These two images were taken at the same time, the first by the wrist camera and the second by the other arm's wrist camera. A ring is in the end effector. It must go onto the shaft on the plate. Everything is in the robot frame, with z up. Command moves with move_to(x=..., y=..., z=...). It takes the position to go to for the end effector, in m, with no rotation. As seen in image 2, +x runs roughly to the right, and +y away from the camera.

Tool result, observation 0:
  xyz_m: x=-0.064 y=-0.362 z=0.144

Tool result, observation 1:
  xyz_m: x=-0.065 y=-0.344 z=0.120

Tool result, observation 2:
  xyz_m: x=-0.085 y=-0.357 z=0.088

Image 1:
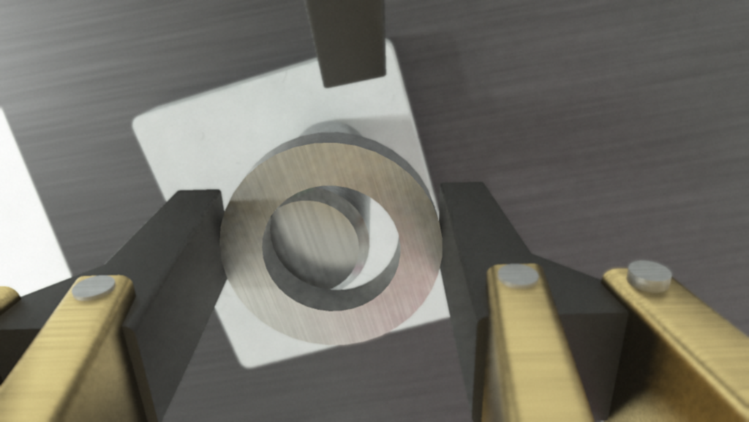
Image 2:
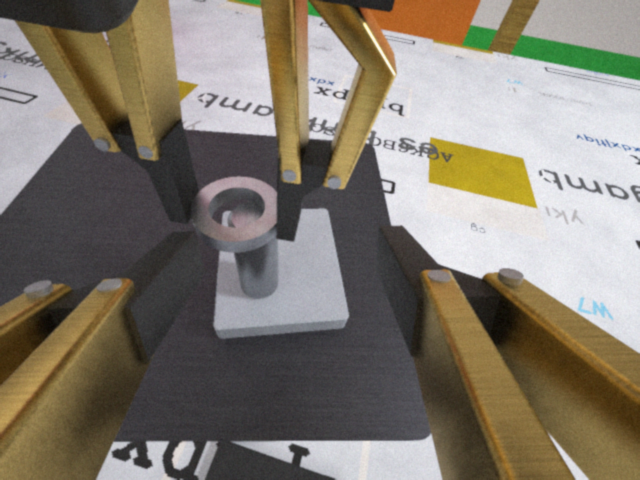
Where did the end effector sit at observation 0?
x=-0.064 y=-0.362 z=0.144
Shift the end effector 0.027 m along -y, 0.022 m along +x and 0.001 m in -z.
move_to(x=-0.063, y=-0.384, z=0.087)
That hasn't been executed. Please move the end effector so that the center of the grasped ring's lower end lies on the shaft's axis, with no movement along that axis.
move_to(x=-0.079, y=-0.355, z=0.088)
